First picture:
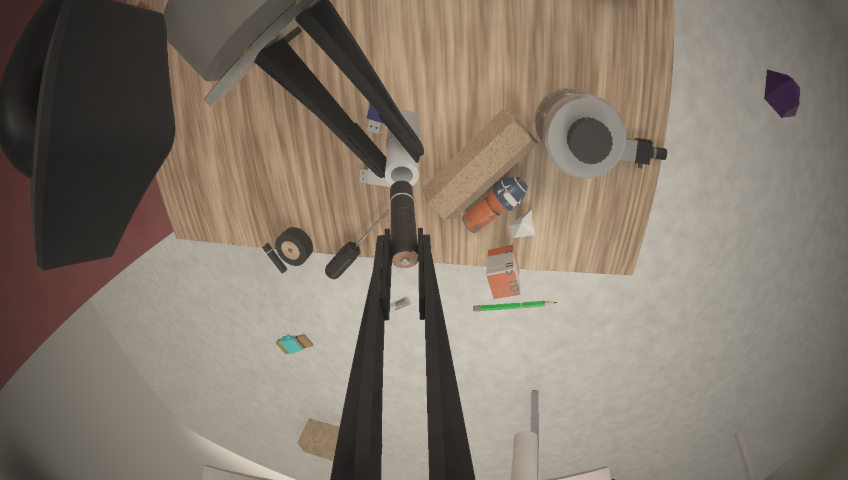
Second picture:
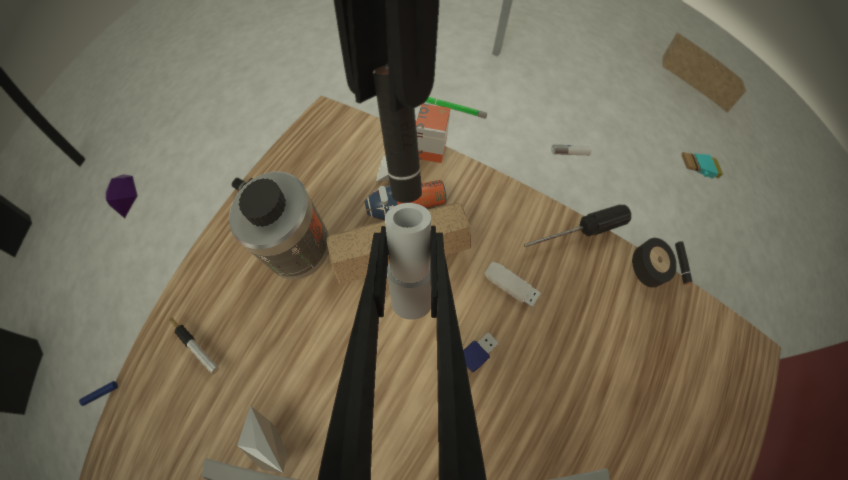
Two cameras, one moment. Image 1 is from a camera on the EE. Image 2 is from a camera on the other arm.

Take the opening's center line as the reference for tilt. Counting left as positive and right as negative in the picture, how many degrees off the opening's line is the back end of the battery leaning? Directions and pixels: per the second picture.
4°
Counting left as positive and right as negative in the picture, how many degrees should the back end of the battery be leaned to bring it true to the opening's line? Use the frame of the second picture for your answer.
-4°
